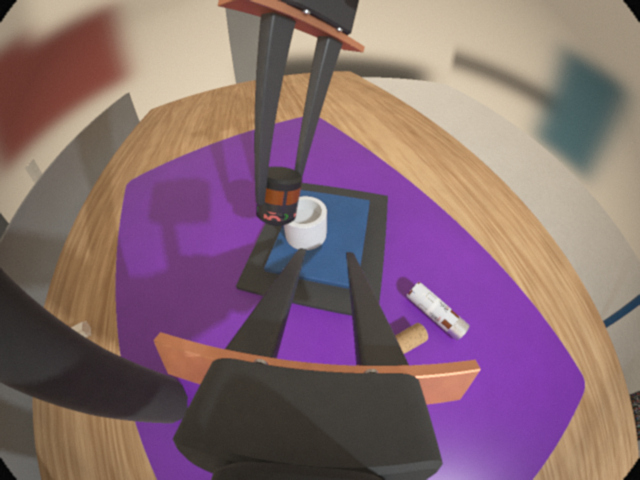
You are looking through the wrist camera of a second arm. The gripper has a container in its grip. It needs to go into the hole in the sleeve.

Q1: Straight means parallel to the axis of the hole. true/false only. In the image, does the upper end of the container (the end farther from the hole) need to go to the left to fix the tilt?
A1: true

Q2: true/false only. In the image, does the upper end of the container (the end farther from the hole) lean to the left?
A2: false

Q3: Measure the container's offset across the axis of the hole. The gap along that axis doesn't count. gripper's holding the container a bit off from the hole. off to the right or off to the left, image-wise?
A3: to the left

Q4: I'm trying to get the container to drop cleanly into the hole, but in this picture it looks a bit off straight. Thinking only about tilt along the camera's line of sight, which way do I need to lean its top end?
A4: Toward the camera

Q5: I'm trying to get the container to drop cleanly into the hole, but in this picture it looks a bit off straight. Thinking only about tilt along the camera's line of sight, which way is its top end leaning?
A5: Away from the camera

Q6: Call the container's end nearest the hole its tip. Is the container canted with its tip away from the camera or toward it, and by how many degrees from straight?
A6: Tip toward the camera, 14°

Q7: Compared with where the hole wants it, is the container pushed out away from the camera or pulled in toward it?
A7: Pulled in

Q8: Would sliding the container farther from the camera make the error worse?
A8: No
